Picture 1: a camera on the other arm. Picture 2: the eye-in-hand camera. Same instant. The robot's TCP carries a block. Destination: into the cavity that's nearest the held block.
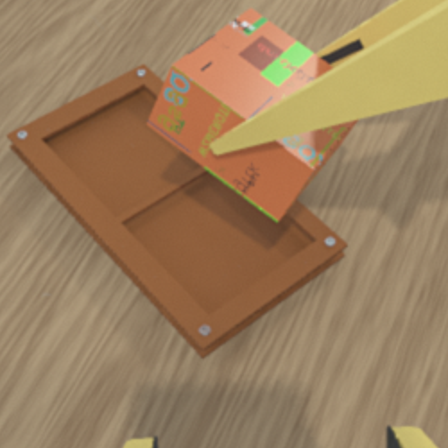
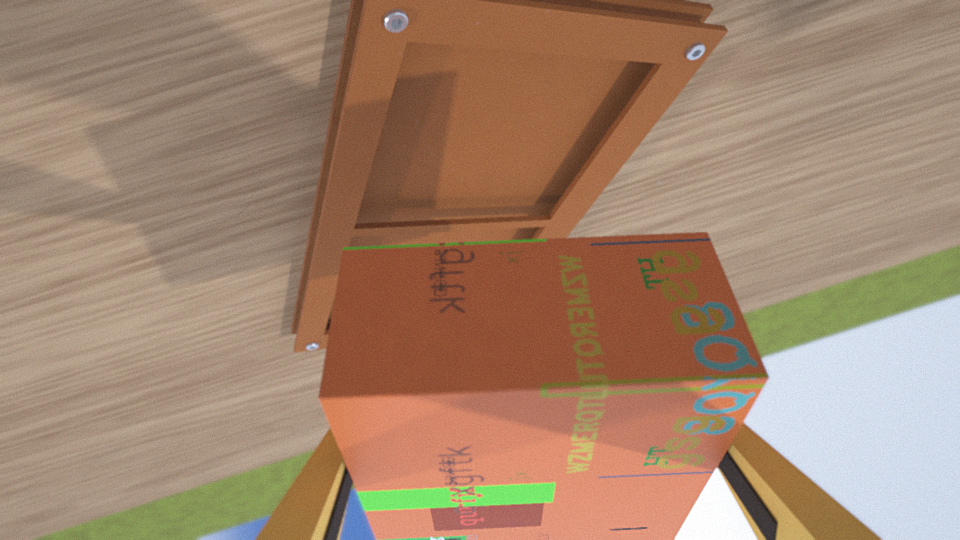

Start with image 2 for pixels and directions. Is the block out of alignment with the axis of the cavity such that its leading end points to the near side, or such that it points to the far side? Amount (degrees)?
far side, 19°

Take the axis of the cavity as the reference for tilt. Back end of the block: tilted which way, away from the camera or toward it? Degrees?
Toward the camera, 19°

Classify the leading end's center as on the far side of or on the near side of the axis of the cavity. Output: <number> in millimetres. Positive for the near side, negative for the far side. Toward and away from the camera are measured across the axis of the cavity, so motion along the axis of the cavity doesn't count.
+7.4

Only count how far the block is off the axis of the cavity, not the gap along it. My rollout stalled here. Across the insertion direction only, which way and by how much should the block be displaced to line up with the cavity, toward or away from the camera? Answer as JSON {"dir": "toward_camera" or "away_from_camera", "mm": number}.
{"dir": "away_from_camera", "mm": 7.4}

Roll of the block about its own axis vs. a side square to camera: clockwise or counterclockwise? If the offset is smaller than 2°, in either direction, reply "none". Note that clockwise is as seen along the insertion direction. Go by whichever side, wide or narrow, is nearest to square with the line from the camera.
clockwise

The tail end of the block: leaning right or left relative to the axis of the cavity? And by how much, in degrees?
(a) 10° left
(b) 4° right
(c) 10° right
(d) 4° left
a

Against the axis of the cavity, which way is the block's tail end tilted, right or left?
left

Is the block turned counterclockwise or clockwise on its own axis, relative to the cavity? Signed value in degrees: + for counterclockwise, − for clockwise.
+19
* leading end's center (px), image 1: (248, 137)
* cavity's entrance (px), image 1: (218, 231)
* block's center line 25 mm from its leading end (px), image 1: (276, 88)
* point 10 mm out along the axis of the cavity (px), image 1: (219, 216)
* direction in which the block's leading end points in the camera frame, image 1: [-0.37, 0.58, 0.73]
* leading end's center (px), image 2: (520, 346)
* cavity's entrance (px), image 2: (496, 152)
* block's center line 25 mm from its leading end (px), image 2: (533, 468)
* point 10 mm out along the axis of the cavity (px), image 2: (508, 185)
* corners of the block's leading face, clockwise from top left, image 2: (343, 246), (706, 230), (643, 415), (390, 427)
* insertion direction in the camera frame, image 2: [-0.28, -0.85, 0.44]
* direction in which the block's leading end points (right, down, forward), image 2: [-0.04, -0.73, 0.68]
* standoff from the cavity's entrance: 50.8 mm
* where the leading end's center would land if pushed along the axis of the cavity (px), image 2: (453, 148)
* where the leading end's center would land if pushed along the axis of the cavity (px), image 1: (241, 219)

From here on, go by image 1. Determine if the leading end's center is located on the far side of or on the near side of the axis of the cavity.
far side

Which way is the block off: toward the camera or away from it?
Away from the camera, 7.0 mm.
